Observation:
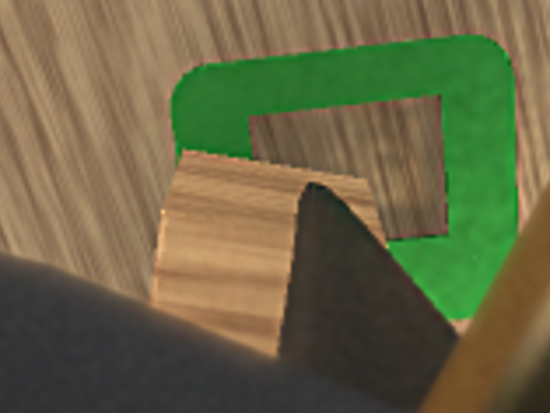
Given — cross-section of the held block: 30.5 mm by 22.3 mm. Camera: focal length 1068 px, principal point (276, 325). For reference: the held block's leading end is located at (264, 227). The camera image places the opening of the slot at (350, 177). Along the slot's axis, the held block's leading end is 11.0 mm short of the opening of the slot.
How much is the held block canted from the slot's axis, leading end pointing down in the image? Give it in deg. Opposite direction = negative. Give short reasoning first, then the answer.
Leading end at (264, 227)
30 mm back along its center line: (262, 289)
If it were straight, that would be at (261, 286)
The difference has a component of 3.8 px down in the image
At about 6.63 px/mm, that's 3.8 / 6.63 = 0.6 mm
Its back end leans asin(0.6 / 30) = 1° that way, so its leading end points up in the image
Final answer: -1
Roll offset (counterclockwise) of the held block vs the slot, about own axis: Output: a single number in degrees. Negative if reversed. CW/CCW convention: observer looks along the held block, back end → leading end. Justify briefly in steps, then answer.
Across its leading end, its midline runs from (179, 213) to (349, 241)
Matched to the slot, that would run from (180, 236) to (350, 218)
So it's rolled about 16° clockwise
Final answer: -16
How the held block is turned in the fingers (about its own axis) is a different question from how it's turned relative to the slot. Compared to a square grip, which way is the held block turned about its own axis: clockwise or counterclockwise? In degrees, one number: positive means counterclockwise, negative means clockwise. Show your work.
Across its leading end, its midline runs from (179, 213) to (349, 241)
Square in the fingers, that would run from (185, 193) to (342, 260)
So it's rolled about 15° counterclockwise
Final answer: 15
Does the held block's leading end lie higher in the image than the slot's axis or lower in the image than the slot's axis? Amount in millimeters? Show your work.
Leading end at (264, 227), slot at (350, 177)
Gap along the axis ≈ 11.0 mm
Pushed straight in, it lands at (265, 210)
Its miss has a component of 33.0 px down in the image
Scale that way ≈ 5.52 px/mm
Offset = 33.0 / 5.52 = 6.0 mm
Final answer: Lower, 6.0 mm
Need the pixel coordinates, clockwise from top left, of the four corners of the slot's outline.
(247, 116), (441, 94), (449, 235), (264, 255)
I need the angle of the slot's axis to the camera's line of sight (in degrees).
14°
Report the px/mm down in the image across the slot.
5.6
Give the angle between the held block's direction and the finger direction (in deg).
0°
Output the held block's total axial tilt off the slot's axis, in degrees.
1°
